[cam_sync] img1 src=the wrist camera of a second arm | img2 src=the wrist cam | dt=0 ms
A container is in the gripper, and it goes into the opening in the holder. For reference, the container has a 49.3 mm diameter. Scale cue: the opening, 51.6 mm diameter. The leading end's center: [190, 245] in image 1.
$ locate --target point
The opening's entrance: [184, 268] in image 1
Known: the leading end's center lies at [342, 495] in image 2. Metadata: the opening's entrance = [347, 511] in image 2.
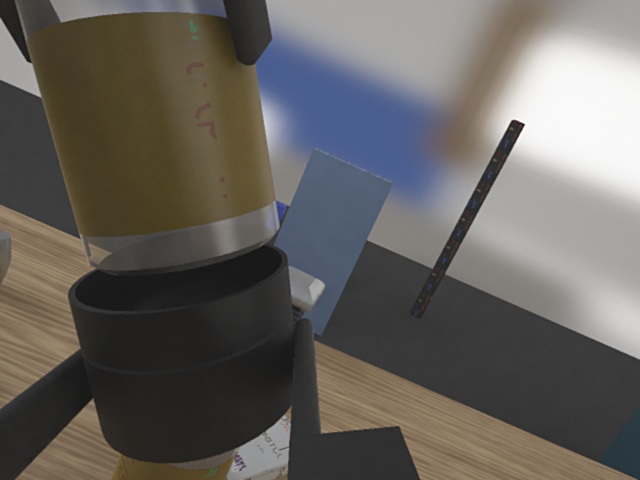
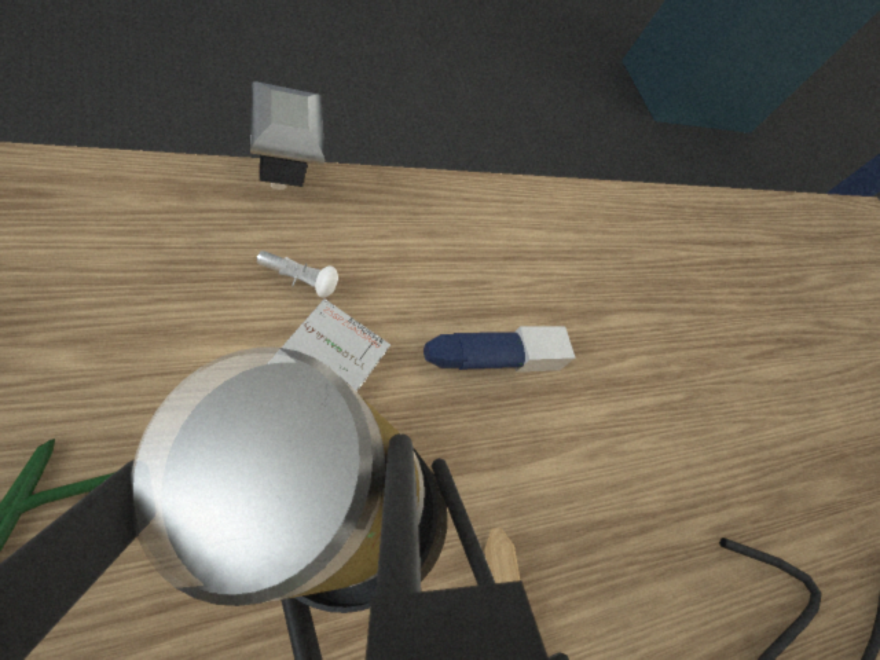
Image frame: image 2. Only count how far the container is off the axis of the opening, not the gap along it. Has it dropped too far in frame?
No

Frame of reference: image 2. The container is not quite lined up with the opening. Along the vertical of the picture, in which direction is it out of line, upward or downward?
Upward

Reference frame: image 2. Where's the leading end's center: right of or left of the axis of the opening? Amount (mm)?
0.5 mm left

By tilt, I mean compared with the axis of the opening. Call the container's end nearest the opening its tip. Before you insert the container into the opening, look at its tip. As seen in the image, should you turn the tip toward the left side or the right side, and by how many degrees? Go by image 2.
The left side, 2.8 degrees

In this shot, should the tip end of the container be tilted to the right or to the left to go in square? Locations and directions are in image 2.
It should be tilted to the left.

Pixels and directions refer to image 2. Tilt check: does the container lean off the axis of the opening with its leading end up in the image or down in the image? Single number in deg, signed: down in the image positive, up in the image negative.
-0.4
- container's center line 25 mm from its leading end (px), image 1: [170, 152]
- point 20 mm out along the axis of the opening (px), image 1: [172, 193]
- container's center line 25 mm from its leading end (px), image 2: [313, 486]
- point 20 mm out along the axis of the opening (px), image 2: [329, 506]
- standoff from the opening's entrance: 5.1 mm
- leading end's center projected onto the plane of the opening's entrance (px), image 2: [346, 497]
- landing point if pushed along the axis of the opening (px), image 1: [193, 263]

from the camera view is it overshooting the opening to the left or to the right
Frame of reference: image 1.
to the right

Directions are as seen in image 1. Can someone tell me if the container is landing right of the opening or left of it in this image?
It's landing right of it.

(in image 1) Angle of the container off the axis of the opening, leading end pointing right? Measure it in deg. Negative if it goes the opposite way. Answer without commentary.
2.5
